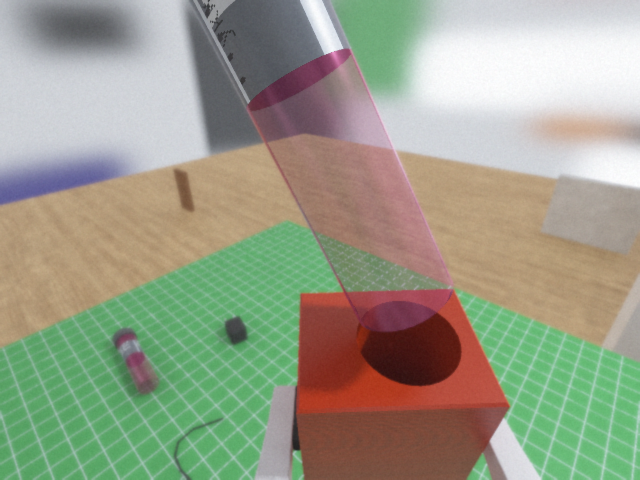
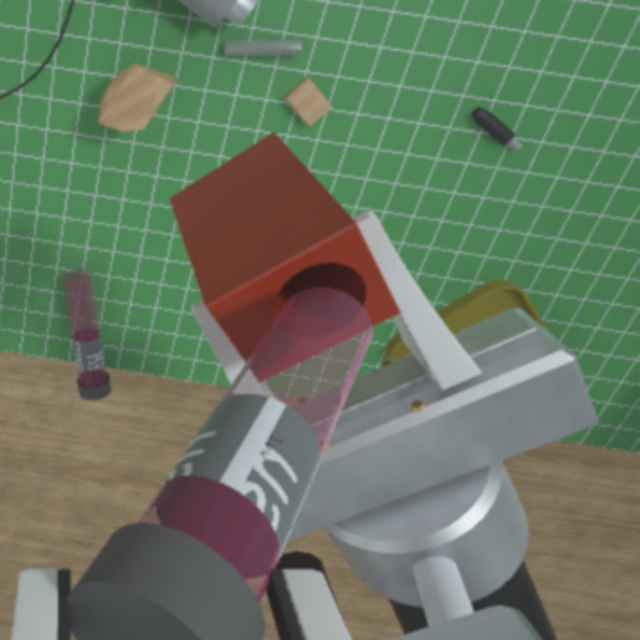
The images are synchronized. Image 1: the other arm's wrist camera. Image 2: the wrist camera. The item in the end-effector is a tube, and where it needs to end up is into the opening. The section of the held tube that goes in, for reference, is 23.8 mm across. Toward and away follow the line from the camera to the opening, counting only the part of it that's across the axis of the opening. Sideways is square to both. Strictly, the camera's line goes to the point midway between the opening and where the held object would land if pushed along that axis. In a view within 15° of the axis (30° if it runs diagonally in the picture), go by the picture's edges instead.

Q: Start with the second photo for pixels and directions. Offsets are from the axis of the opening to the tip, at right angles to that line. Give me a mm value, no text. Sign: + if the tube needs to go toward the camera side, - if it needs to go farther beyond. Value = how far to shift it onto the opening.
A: -1.5
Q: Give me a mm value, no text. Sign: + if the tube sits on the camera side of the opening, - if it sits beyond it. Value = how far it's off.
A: 1.5
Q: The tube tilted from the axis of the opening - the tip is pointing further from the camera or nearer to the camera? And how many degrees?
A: further, 22°
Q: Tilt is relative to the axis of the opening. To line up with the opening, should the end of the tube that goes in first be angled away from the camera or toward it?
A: toward
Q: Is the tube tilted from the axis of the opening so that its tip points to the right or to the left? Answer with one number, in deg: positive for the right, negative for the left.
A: 25
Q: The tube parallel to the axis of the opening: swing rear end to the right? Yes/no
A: yes
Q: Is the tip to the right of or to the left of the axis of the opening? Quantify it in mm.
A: left, 1.9 mm
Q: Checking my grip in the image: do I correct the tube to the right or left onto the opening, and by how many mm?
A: Right, 1.9 mm
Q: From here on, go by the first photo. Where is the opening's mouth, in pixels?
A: [407, 338]
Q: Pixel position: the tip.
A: [405, 302]
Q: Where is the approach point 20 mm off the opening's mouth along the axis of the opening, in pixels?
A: [419, 281]
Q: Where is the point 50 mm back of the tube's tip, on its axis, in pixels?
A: [308, 102]
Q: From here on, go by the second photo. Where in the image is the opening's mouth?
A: [319, 302]
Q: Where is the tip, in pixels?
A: [325, 324]
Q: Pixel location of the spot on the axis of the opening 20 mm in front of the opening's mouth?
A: [345, 342]
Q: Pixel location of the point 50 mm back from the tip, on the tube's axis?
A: [268, 429]
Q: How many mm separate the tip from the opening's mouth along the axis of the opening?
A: 11.9 mm
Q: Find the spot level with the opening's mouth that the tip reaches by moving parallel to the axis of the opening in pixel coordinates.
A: [311, 301]
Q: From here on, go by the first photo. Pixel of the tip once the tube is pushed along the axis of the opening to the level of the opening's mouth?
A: [399, 334]
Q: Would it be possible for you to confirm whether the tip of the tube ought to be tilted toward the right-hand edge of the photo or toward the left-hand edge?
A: It ought to be tilted toward the left-hand edge.
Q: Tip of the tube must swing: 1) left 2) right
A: 1
